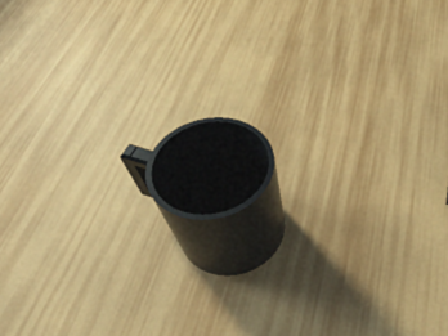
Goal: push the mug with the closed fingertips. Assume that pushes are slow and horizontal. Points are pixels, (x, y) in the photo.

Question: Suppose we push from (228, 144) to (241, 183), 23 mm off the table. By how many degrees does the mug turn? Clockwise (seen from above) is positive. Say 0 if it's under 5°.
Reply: 12
